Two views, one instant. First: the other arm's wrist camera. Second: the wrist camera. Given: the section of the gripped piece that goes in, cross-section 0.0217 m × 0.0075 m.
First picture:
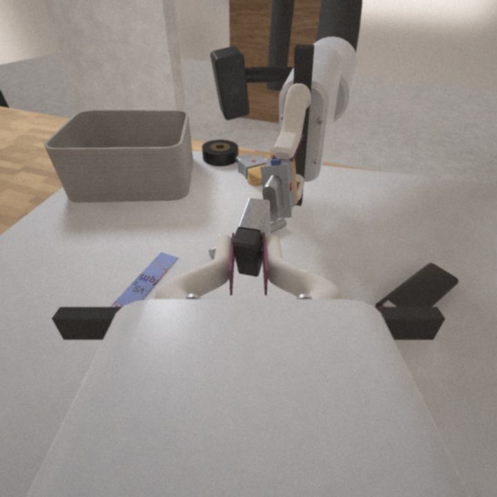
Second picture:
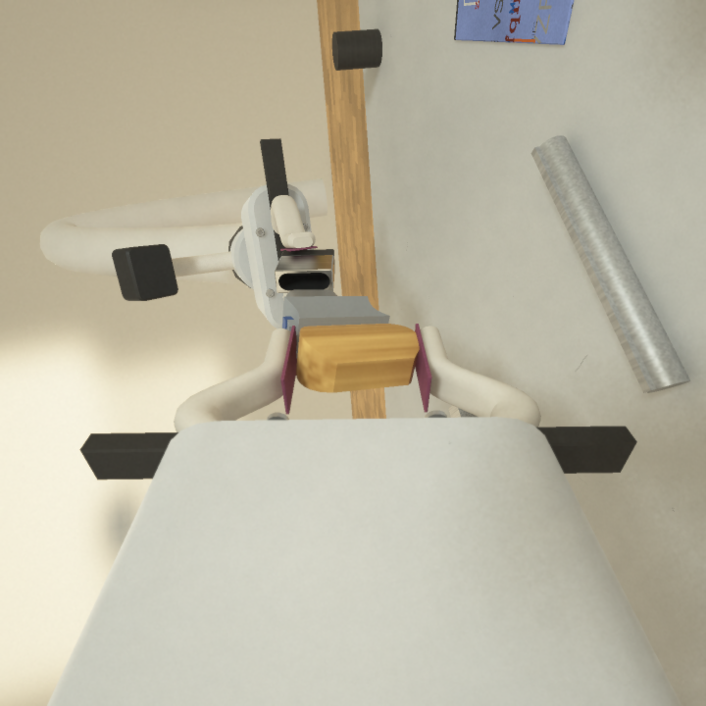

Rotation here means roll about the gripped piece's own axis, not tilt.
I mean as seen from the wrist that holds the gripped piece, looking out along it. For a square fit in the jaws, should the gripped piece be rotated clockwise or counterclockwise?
counterclockwise

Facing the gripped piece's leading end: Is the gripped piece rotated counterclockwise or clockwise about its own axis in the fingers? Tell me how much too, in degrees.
10° counterclockwise

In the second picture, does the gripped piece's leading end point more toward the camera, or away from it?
away

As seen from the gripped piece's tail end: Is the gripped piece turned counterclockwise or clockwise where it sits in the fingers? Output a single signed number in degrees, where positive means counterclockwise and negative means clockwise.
-10

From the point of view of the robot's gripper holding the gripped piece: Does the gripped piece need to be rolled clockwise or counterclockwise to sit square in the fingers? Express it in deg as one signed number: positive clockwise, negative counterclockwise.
-10
